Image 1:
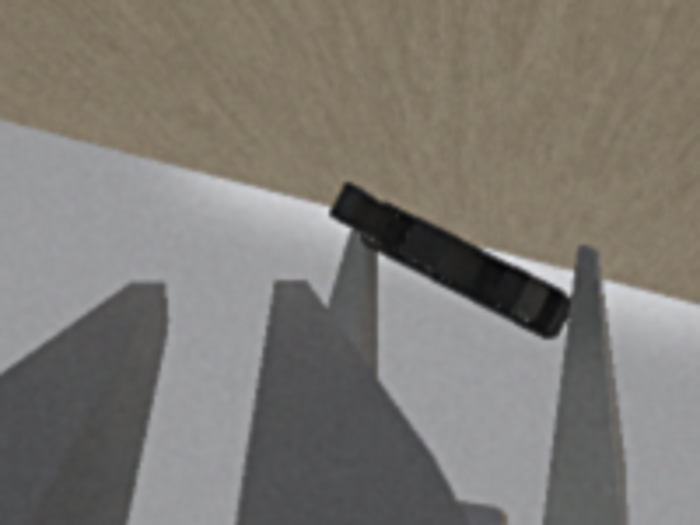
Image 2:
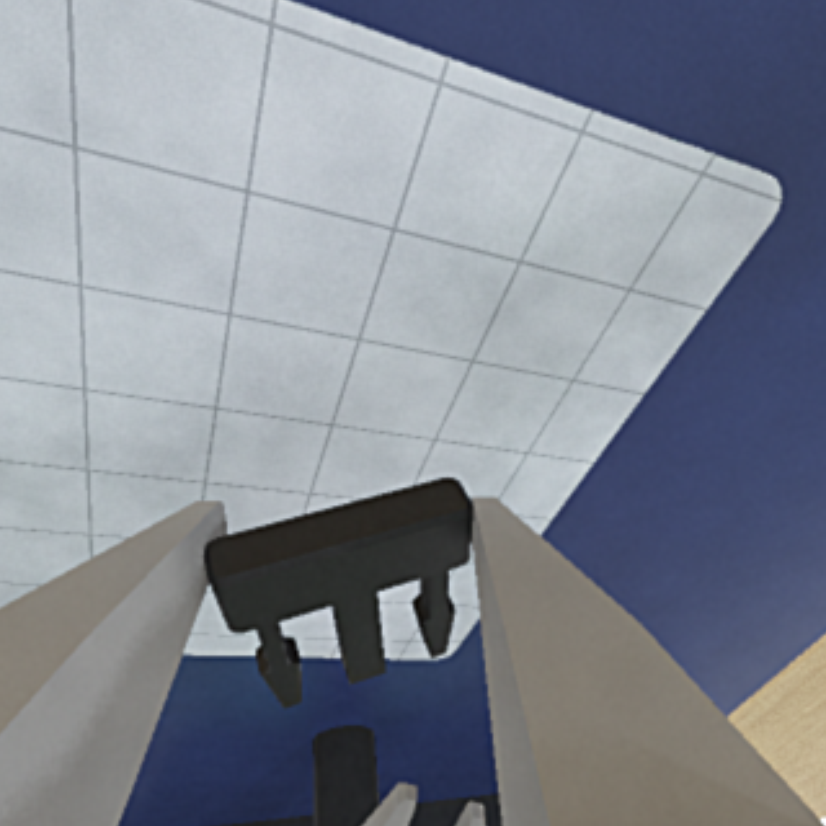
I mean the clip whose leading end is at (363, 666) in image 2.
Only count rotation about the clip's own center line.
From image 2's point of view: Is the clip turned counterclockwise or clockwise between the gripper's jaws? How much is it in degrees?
counterclockwise, 19 degrees
